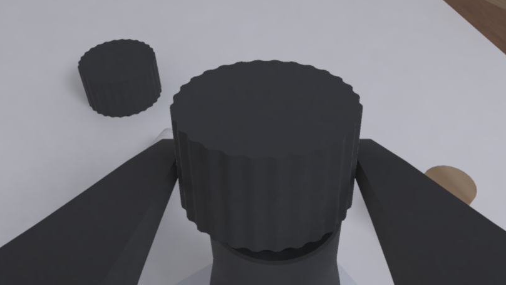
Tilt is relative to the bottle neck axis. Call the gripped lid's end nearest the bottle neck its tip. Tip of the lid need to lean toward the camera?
No

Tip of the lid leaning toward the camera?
Yes

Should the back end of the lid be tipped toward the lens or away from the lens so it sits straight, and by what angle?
Toward the lens, 9.8°

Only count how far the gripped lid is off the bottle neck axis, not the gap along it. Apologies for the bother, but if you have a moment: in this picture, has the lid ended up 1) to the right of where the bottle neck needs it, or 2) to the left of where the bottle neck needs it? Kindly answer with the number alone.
2

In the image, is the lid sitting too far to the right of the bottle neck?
No

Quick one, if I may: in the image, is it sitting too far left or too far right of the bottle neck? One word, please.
left
